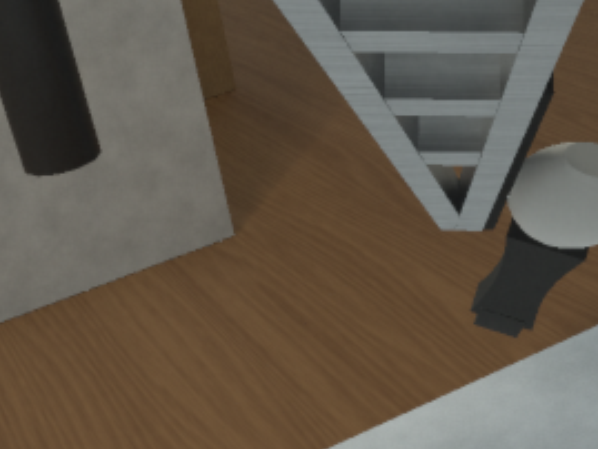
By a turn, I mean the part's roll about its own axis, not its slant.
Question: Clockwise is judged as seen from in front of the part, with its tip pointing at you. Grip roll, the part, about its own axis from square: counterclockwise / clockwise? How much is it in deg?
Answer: Counterclockwise, 17.1°

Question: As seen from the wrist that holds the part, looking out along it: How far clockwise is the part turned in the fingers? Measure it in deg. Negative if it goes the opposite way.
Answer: 17.1

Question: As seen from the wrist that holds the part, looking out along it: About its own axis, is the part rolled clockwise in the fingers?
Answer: Yes

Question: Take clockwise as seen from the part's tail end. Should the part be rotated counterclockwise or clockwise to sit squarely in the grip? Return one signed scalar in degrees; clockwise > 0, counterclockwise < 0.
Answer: -17.1
